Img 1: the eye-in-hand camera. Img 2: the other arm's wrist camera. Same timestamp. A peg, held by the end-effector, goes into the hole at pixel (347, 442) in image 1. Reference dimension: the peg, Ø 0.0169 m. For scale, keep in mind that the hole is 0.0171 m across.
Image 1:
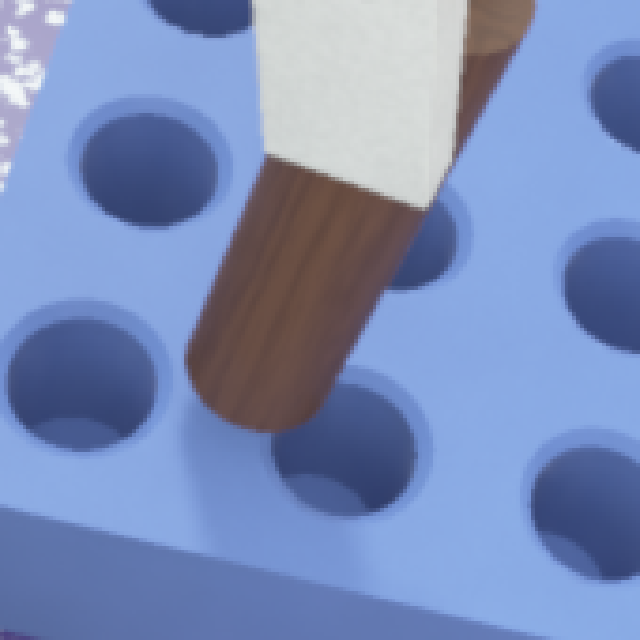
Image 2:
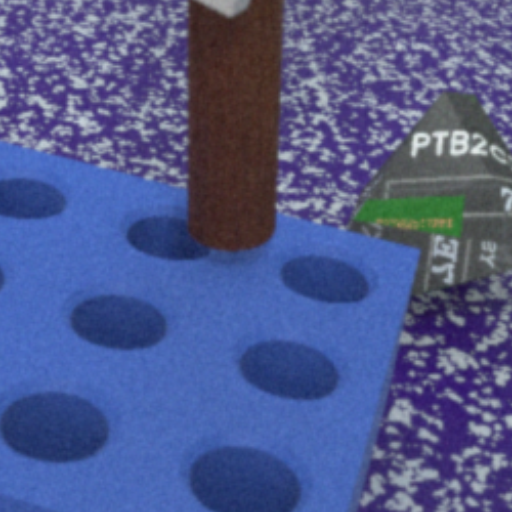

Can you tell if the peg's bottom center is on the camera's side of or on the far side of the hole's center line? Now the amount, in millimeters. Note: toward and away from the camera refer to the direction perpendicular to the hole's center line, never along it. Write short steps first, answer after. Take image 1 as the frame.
Image 1: bottom at [258, 367], hole at [347, 442]
Image 2: bottom at [231, 225], hole at [171, 231]
Let g be the gap along the axis, d the offset away from image 1's camera, and s the offset to the right in image 1
s ≈ -12.2 mm
In image 1 it looks 4.2 mm out along the axis: 0.47 g + 0.88 d + 0.06 s = 4.2
In image 2 it looks 2.8 mm out along the axis: 0.86 g - 0.49 d + 0.15 s = 2.8
Solving: g = 6.6 mm, d = 2.1 mm
So: 2.1 mm to the far side
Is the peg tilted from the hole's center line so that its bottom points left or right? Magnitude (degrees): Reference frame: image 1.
5° left
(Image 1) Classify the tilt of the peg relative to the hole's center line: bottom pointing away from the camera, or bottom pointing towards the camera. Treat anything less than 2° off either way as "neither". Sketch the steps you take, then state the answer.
If it were straight, the peg would be seen about 29° from end-on
It's seen about 35° from end-on
Its top leans 35 - 29 = 6° away from the camera, so its bottom points towards the camera
So: towards
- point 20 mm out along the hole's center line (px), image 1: [379, 359]
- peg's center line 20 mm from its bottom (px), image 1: [307, 266]
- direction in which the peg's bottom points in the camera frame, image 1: [-0.32, 0.57, 0.75]
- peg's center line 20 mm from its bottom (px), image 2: [233, 134]
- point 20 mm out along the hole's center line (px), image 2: [184, 140]
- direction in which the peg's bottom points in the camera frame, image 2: [-0.01, 0.89, 0.46]
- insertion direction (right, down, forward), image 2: [-0.13, 0.91, 0.40]
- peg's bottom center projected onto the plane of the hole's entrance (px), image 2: [226, 255]
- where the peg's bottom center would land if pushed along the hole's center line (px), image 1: [251, 394]
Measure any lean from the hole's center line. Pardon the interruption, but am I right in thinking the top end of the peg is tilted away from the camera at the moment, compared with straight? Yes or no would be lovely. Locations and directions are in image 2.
No
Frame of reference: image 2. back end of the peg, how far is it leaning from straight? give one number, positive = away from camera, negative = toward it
-4°
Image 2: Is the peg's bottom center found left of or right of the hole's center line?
right
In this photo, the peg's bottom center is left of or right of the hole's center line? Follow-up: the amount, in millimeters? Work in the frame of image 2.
11.2 mm right
